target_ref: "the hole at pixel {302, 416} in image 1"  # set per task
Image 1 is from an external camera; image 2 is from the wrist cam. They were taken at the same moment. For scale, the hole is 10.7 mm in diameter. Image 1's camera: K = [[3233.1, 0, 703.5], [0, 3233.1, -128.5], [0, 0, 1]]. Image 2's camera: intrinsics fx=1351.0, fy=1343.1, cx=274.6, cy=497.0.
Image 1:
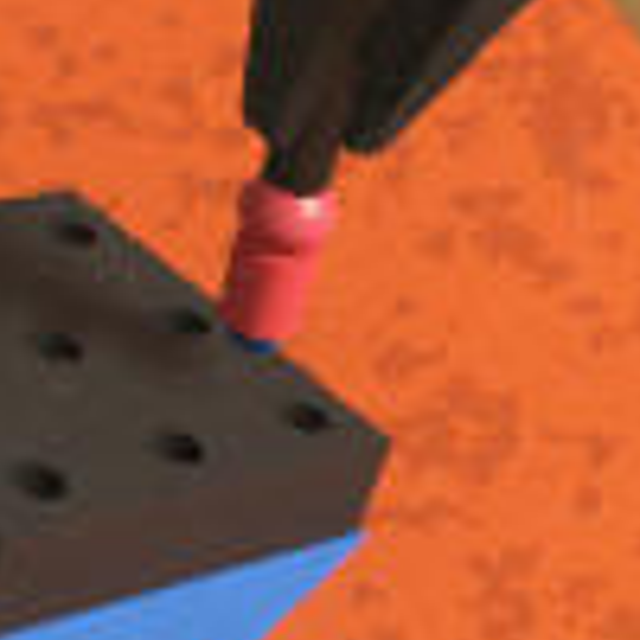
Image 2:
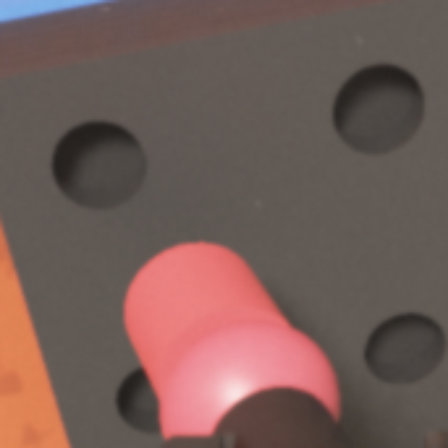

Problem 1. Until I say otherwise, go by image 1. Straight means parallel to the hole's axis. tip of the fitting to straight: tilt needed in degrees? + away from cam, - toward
-9°
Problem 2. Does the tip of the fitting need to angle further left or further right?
Further left
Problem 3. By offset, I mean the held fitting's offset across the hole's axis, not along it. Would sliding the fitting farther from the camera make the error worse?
Yes
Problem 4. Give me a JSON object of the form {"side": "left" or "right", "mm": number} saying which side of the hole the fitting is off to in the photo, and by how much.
{"side": "left", "mm": 13}
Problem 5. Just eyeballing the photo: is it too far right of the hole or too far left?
It's too far left.
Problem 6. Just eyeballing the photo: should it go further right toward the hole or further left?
It should go further right.
